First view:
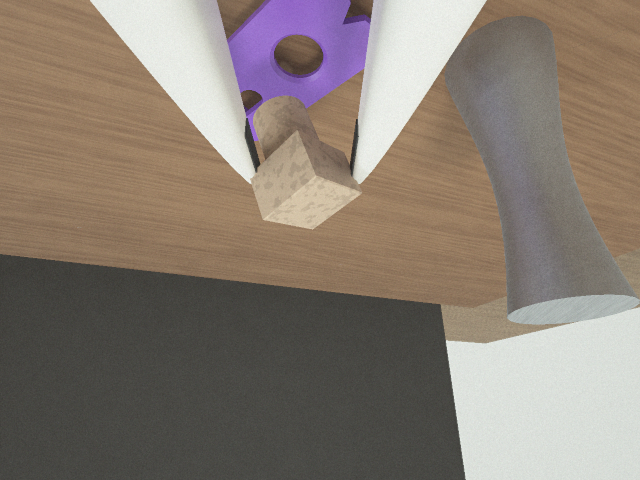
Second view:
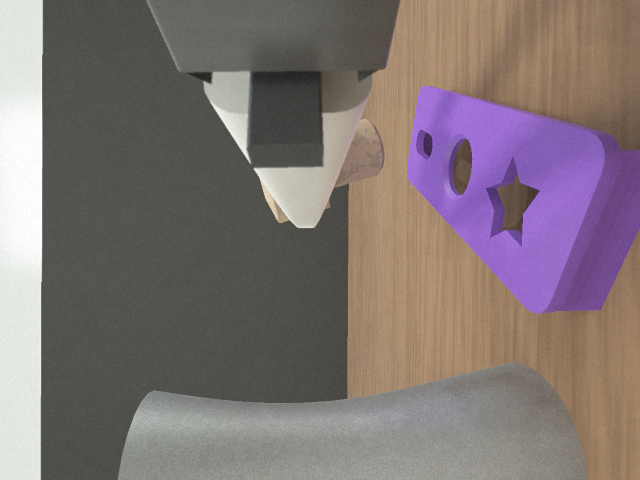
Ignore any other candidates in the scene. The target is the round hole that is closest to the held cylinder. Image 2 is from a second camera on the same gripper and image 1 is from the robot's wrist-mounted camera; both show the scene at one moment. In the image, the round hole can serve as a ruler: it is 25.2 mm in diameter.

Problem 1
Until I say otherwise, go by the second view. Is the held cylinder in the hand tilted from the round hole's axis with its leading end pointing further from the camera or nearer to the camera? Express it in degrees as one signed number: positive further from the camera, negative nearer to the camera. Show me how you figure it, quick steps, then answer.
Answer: If it were straight, the held cylinder would be seen about 77° from end-on
It's seen about 68° from end-on
Its tail end leans 77 - 68 = 9° nearer to the camera, so its leading end points further from the camera
So: 9
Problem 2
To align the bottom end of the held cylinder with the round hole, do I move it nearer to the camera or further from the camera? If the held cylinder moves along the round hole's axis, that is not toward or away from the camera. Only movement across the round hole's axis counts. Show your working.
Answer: The second view: leading end at (373, 146), round hole at (456, 167)
The first view: leading end at (278, 114), round hole at (298, 60)
Let g be the gap along the axis, d the offset away from the second view's camera, and s the offset downward in the second view
s ≈ -7.9 mm
In the second view it looks 35.3 mm out along the axis: 0.91 g + 0.42 d + 0.01 s = 35.3
In the first view it looks -8.3 mm across the axis (right is positive): -0.48 d + 0.88 s = -8.3
Solving: g = 37.6 mm, d = 2.8 mm
So: nearer
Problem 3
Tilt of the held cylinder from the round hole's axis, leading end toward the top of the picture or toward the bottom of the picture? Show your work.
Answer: Leading end at (373, 146)
10 mm back along its center line: (352, 152)
If it were straight, that would be at (351, 145)
The difference has a component of 6.7 px toward the bottom of the picture
At about 2.35 px/mm, that's 6.7 / 2.35 = 2.9 mm
Its tail end leans asin(2.9 / 10) = 17° that way, so its leading end points toward the top of the picture
So: up
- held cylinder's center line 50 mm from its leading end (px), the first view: (313, 205)
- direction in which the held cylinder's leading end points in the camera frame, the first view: [-0.33, -0.86, 0.38]
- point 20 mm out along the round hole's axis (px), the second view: (413, 165)
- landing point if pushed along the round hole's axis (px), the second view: (455, 149)
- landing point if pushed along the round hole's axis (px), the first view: (282, 56)
